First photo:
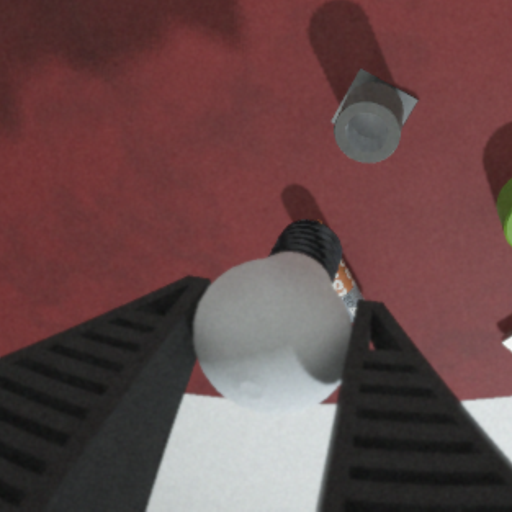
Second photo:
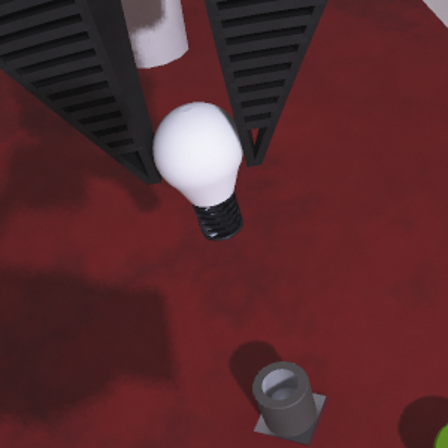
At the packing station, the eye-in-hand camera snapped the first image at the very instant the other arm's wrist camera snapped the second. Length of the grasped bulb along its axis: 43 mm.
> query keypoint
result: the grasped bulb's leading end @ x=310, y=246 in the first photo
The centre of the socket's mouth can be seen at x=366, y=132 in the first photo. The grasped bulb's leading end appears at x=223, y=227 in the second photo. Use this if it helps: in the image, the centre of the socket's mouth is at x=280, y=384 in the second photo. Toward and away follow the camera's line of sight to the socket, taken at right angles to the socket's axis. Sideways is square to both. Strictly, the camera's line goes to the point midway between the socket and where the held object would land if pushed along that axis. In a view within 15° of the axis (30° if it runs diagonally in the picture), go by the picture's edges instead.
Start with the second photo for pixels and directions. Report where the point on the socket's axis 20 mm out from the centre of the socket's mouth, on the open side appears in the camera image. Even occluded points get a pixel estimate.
x=270, y=355
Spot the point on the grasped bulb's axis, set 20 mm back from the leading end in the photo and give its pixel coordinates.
x=206, y=176
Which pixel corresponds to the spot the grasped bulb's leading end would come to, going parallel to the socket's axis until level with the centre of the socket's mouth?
x=271, y=374
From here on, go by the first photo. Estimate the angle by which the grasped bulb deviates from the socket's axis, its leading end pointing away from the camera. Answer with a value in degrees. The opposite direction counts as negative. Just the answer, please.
+2
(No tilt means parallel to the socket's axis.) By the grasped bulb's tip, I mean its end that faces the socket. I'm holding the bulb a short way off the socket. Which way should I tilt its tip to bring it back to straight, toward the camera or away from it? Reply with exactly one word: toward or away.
toward
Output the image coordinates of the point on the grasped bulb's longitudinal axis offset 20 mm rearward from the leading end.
x=287, y=301
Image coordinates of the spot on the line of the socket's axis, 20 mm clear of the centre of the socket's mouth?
x=359, y=155
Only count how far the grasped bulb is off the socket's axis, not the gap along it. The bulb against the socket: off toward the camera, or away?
toward the camera
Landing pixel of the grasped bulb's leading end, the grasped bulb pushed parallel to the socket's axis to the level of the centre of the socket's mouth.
x=358, y=117
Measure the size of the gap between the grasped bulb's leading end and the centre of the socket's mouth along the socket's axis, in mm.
81
